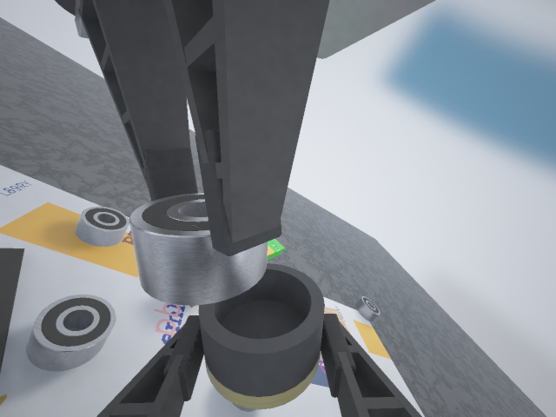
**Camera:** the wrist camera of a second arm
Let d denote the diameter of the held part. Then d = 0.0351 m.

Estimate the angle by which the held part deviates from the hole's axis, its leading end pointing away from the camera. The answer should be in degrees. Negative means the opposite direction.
0
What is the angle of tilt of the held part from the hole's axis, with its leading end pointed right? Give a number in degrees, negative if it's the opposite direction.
-2
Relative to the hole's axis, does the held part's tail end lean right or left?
right
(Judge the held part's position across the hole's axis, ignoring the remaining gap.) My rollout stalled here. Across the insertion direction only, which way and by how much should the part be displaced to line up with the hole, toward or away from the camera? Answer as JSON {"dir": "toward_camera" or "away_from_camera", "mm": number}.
{"dir": "away_from_camera", "mm": 7}
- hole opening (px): (262, 297)
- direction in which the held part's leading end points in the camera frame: [-0.05, 0.95, 0.32]
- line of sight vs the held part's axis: 59°
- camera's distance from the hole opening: 9.1 cm
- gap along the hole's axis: 21 mm
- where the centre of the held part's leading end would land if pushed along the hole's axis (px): (213, 319)
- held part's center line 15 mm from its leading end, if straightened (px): (202, 215)
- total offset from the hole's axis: 19 mm
